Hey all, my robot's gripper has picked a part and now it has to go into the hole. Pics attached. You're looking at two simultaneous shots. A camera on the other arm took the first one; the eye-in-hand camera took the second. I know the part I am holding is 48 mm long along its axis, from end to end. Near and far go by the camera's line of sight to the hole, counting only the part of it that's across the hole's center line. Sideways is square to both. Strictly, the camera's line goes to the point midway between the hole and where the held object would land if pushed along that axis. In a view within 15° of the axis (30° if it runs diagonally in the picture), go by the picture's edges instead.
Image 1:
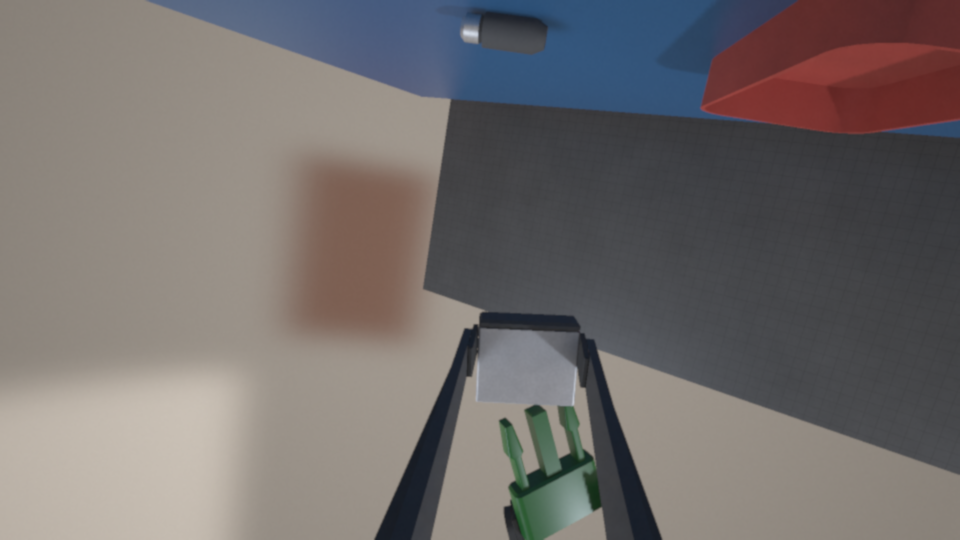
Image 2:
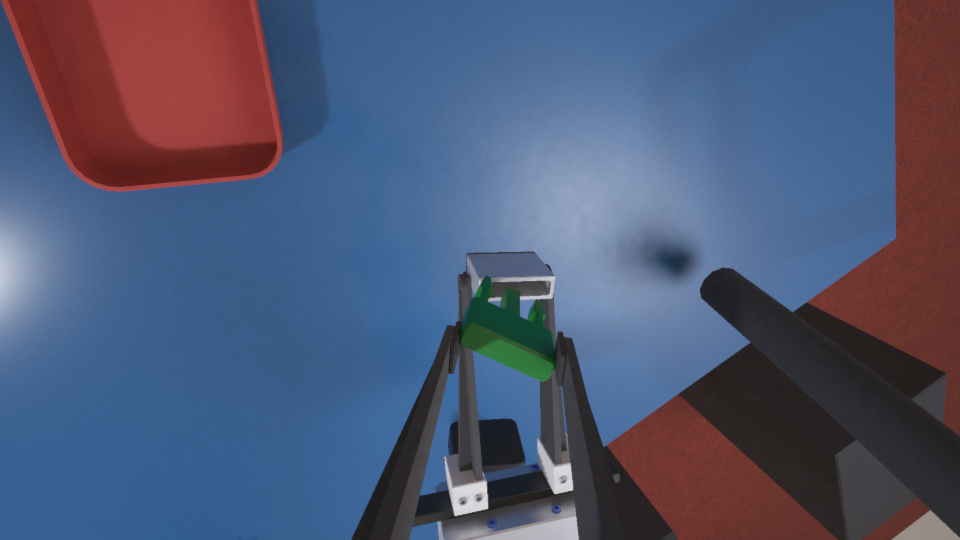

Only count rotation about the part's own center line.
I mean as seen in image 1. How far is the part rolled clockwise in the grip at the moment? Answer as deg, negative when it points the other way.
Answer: -21
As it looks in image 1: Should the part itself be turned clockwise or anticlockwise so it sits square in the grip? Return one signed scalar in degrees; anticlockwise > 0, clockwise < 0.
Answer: -21
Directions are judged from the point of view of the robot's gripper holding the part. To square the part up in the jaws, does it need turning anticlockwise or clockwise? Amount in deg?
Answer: anticlockwise, 21°
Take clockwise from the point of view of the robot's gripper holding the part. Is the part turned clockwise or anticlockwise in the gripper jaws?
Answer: clockwise
